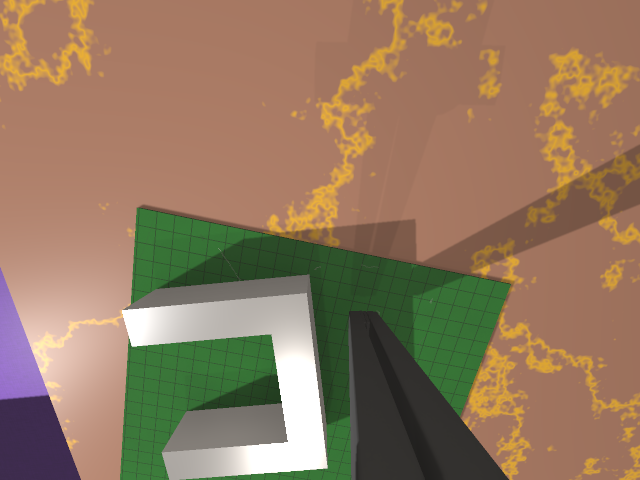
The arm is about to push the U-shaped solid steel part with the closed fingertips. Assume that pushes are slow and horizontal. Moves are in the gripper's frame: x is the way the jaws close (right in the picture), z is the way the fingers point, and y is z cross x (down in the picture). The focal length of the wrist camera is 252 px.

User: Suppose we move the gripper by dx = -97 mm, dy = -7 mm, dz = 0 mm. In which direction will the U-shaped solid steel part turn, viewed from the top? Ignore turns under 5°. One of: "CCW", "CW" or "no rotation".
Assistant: CCW
